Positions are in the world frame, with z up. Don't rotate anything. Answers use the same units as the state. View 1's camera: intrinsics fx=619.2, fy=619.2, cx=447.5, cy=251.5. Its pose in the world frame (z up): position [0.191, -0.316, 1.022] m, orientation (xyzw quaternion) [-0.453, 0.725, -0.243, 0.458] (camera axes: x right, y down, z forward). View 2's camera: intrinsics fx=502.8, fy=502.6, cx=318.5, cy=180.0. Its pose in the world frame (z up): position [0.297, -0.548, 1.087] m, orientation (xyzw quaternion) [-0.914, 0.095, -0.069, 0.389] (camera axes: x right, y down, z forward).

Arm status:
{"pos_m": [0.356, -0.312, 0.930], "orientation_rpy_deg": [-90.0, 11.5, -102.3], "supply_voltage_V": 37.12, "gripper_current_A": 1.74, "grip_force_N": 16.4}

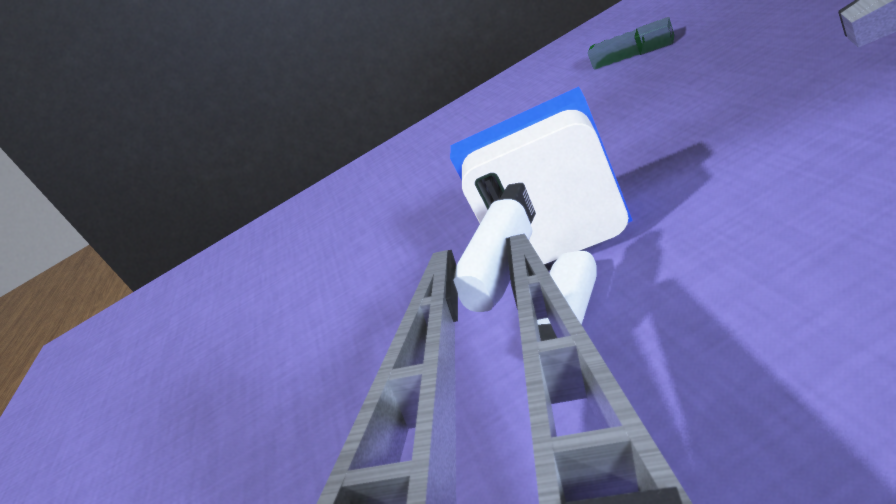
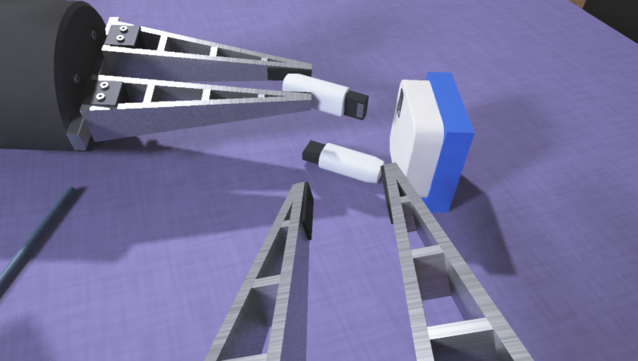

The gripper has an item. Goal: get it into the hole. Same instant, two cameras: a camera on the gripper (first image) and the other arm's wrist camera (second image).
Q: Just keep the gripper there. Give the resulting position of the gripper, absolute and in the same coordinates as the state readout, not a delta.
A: [0.356, -0.312, 0.930]
